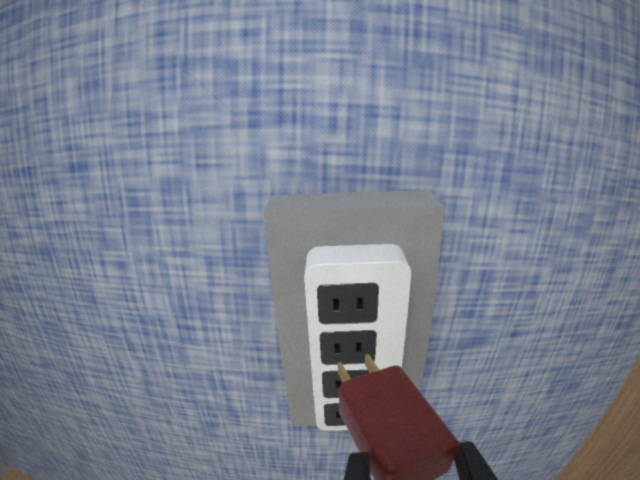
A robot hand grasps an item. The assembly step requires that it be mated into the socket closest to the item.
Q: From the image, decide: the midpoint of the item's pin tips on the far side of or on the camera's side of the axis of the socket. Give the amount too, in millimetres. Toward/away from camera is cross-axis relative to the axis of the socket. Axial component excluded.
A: 0 mm
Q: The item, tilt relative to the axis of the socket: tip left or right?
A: left
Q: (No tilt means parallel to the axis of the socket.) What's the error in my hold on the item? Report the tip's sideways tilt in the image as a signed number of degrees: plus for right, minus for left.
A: -19.6°
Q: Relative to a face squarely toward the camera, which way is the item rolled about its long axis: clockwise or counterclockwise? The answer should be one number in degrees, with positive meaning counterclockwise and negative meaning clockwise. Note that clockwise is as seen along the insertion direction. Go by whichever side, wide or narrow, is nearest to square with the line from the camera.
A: -22.7
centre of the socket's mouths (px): (348, 304)
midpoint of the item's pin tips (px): (352, 363)
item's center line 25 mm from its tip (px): (378, 403)
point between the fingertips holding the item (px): (411, 451)
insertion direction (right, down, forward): [0.02, -0.40, 0.92]
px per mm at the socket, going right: 1.9
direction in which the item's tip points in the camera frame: [-0.32, -0.37, 0.87]
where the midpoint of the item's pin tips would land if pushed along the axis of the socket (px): (348, 304)
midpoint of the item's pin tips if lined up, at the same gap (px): (352, 363)
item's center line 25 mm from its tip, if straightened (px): (356, 406)
